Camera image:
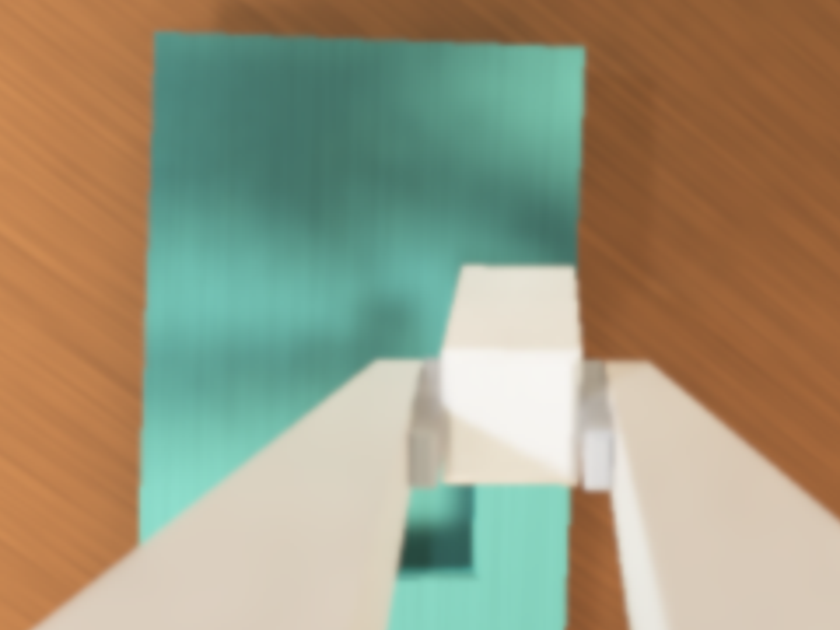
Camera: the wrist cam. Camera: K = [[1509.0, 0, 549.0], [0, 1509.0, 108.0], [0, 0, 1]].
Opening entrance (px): x=420, y=519
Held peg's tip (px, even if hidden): x=518, y=319
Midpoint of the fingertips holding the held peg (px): x=513, y=383
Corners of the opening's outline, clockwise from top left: x=365, y=464, x=477, y=462, x=474, y=573, x=361, y=576
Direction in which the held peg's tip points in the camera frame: [0.00, -0.12, 0.99]
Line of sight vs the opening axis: 17.5°
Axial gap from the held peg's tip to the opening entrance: 2.9 mm
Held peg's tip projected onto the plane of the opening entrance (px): x=513, y=314
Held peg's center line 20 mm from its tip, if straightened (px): x=554, y=354

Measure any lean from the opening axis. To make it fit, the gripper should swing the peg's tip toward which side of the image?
Left

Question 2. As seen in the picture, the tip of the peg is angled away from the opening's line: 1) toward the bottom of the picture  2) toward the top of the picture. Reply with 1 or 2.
2

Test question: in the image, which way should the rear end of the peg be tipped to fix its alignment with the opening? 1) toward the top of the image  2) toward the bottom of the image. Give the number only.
1

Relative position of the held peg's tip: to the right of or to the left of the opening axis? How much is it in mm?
9.8 mm right

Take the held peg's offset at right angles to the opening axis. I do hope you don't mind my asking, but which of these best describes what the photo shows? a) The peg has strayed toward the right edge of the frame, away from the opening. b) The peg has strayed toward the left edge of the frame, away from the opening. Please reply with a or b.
a

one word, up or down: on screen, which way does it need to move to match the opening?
down

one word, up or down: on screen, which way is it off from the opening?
up

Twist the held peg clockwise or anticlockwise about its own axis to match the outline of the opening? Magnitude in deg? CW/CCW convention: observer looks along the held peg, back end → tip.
1.7° clockwise
